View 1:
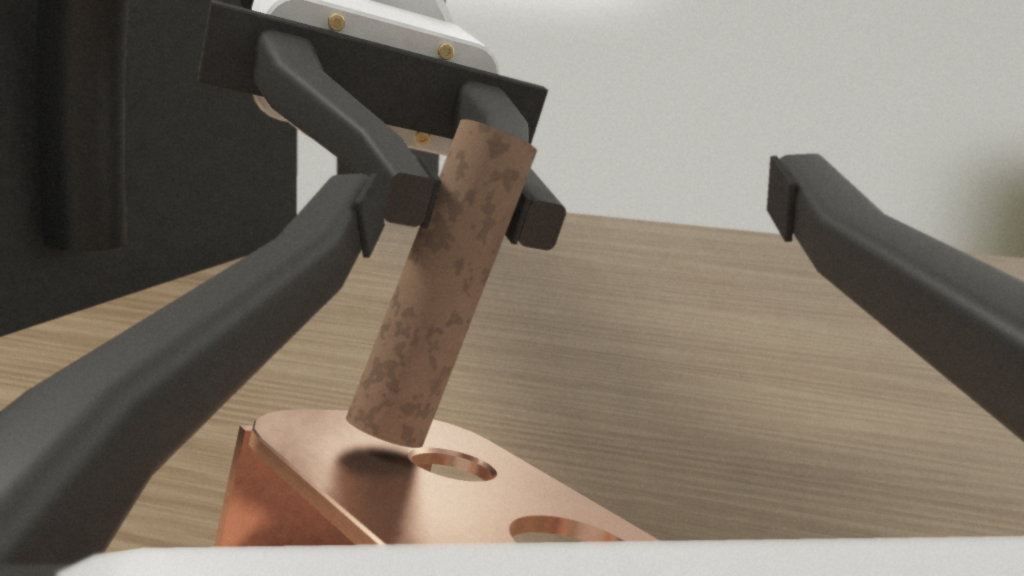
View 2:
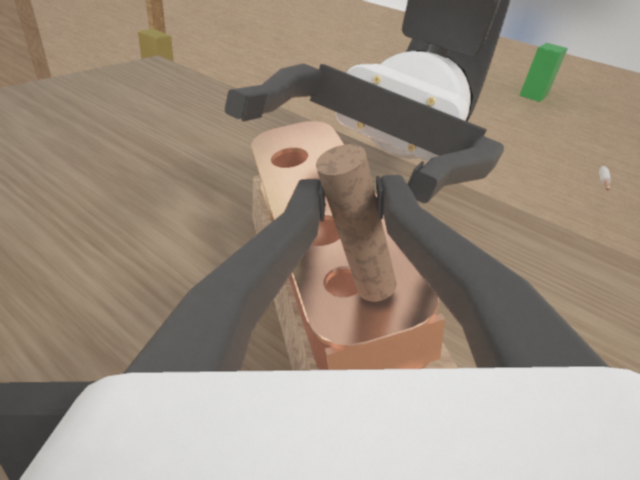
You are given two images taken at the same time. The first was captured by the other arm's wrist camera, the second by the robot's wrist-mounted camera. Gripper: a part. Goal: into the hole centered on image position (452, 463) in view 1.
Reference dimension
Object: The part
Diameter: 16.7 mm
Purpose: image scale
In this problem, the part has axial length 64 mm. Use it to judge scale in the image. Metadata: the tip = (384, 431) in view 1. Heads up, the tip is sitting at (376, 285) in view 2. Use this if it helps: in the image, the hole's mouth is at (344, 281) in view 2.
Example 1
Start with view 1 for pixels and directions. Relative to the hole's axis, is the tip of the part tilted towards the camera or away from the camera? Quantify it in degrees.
towards, 4.4 deg
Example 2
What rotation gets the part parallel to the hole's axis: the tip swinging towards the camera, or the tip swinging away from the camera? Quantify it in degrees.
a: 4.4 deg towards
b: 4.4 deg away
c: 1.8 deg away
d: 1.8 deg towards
b
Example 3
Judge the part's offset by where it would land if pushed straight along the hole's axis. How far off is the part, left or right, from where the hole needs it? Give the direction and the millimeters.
15.0 mm left
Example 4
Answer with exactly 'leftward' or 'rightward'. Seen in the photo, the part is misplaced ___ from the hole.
leftward
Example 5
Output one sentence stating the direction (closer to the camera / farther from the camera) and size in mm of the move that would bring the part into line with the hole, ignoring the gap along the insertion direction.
Move it 1.2 mm closer to the camera.
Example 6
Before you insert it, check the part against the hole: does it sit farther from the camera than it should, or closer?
Farther
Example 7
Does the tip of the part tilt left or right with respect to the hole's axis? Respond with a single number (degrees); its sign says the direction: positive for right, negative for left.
-8.0
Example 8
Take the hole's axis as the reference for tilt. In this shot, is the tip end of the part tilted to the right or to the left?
It's tilted to the left.
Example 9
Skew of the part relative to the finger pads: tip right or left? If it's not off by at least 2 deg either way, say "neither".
left
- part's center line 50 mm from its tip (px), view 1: (473, 202)
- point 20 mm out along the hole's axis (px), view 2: (340, 248)
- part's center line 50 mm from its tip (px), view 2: (350, 193)
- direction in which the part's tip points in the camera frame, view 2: [0.27, 0.70, 0.66]
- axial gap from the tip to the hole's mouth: 3.2 mm
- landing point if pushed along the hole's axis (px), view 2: (376, 290)
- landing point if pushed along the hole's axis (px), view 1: (381, 446)
